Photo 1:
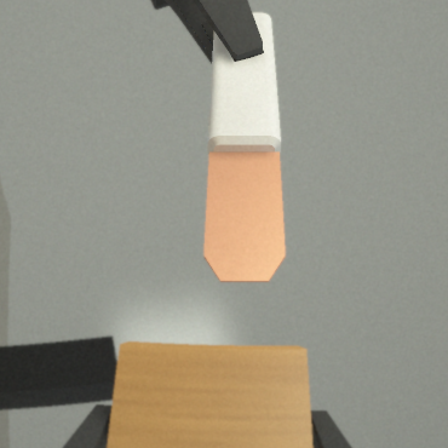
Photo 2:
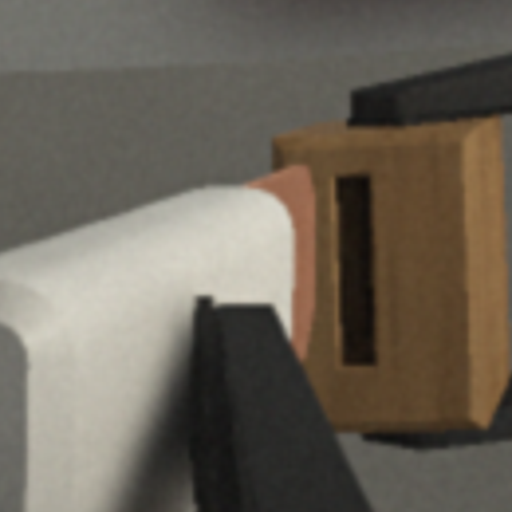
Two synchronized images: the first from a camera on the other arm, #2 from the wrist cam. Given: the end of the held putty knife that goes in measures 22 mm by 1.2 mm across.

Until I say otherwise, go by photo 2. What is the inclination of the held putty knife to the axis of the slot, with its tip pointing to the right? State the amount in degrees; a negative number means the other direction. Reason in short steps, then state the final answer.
Tip at (312, 253)
50 mm back along its center line: (223, 314)
If it were straight, that would be at (211, 319)
The difference has a component of 12.1 px to the right
At about 11.06 px/mm, that's 12.1 / 11.06 = 1.1 mm
Its rear end leans asin(1.1 / 50) = 1° that way, so its tip points to the left
Answer: -1
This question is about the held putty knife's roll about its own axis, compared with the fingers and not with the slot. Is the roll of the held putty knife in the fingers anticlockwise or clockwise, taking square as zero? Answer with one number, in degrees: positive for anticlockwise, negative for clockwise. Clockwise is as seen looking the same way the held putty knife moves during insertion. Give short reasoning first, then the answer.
Across its tip, its midline runs from (311, 306) to (313, 200)
Square in the fingers, that would run from (311, 306) to (313, 200)
So it's rolled about 0°
Answer: 0
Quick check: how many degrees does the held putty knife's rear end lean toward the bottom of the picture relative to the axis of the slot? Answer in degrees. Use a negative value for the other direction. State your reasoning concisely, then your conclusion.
Tip at (312, 253)
50 mm back along its center line: (223, 314)
If it were straight, that would be at (211, 319)
The difference has a component of 5.5 px toward the top of the picture
At about 10.74 px/mm, that's 5.5 / 10.74 = 0.5 mm
Its rear end leans asin(0.5 / 50) = 1° that way, so its tip points toward the bottom of the picture
Answer: -1
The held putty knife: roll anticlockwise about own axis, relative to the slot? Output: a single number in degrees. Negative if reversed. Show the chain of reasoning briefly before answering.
Across its tip, its midline runs from (311, 306) to (313, 200)
Matched to the slot, that would run from (314, 306) to (310, 200)
So it's rolled about 2° clockwise
Answer: -2
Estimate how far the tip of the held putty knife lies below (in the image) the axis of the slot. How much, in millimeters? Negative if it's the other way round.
-5.8
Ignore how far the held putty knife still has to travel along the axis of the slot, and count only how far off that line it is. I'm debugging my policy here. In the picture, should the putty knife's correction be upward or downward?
Downward
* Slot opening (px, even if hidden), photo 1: (220, 371)
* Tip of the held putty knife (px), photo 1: (244, 281)
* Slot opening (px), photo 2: (354, 272)
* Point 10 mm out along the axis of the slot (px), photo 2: (341, 282)
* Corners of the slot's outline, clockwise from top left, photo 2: (334, 177), (368, 175), (375, 366), (340, 367)
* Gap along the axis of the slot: 26.2 mm
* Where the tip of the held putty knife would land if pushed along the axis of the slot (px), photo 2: (349, 228)
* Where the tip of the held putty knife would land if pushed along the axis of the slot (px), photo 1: (244, 372)
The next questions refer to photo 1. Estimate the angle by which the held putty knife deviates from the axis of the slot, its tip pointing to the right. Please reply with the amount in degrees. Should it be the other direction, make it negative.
-1
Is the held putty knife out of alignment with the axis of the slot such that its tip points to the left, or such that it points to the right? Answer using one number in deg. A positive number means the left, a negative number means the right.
1
